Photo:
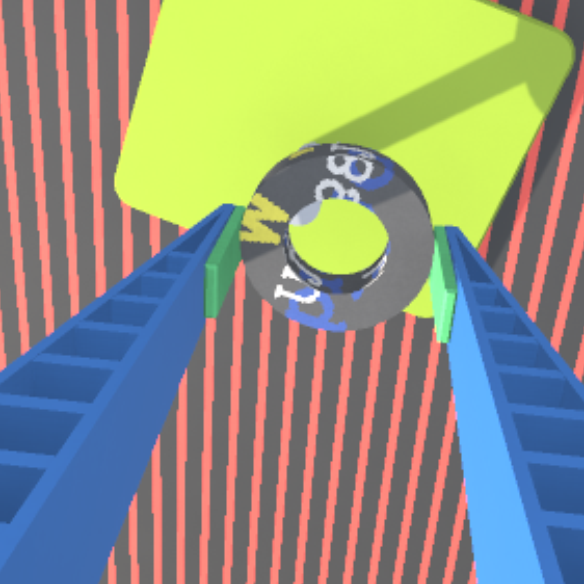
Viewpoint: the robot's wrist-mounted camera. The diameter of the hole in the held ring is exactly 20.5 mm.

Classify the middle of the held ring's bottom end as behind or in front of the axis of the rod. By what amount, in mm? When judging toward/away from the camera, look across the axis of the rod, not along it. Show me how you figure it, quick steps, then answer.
Leading end at (338, 229), rod at (297, 204)
Gap along the axis ≈ 4.6 mm
Pushed straight on, it lands at (340, 220)
Its miss has a component of 3.1 px away from the viewer
Scale that way ≈ 4.34 px/mm
Offset = 3.1 / 4.34 = 0.7 mm
So: Behind, 0.7 mm
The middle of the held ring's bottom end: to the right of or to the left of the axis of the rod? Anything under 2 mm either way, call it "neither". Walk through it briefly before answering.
Leading end at (338, 229), rod at (297, 204)
Gap along the axis ≈ 4.6 mm
Pushed straight on, it lands at (340, 220)
Its miss has a component of 46.6 px to the right
Scale that way ≈ 4.75 px/mm
Offset = 46.6 / 4.75 = 9.8 mm
So: Right
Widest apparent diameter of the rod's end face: 47 px
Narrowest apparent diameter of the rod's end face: 42 px
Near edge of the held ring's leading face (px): (365, 146)
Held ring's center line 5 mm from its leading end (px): (337, 240)
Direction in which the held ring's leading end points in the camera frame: [0.06, -0.33, 0.94]
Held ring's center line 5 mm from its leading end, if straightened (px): (336, 240)
